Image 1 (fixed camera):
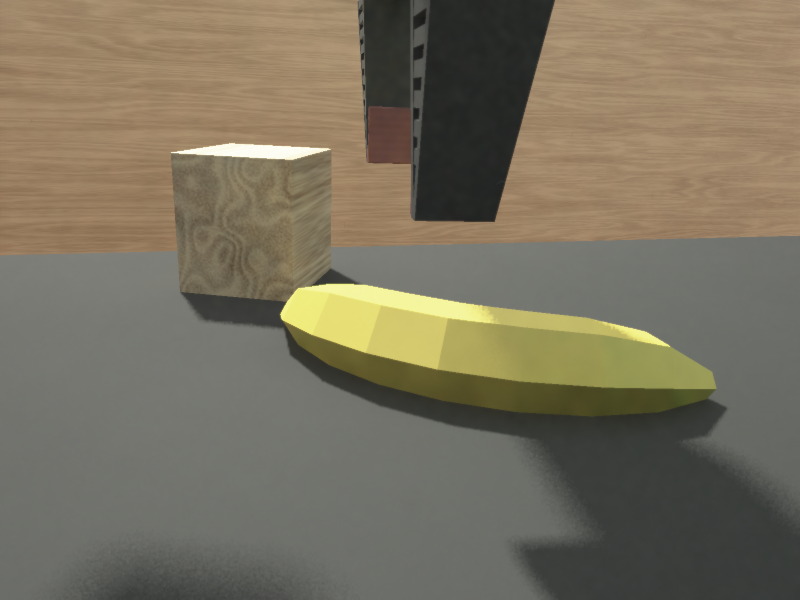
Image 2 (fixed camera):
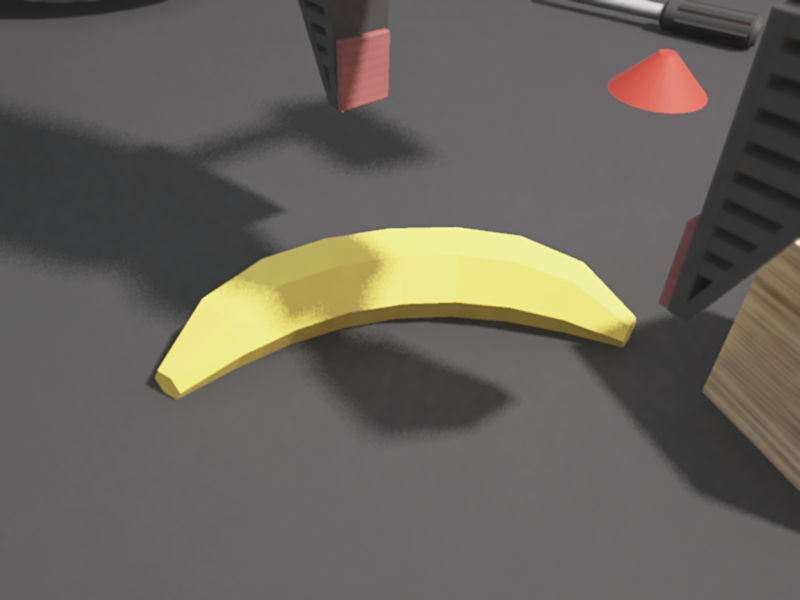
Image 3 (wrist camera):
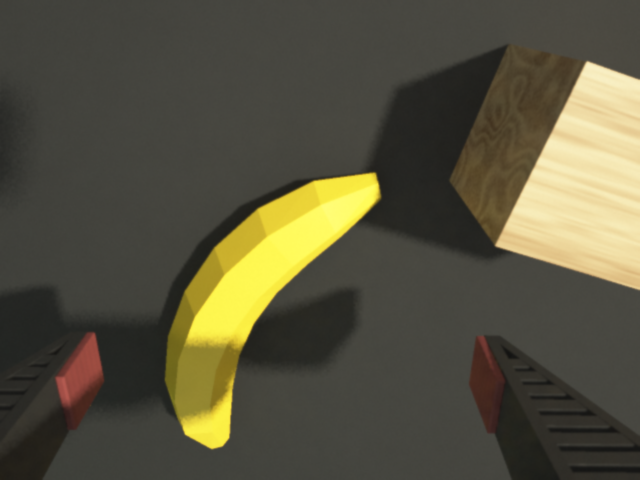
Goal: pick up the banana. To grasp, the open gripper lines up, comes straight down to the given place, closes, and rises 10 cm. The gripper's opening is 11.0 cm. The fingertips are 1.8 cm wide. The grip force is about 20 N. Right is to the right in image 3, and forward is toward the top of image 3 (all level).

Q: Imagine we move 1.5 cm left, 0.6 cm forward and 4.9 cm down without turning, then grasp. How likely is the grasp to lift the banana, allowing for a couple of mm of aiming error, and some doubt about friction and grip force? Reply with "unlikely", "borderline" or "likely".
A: likely
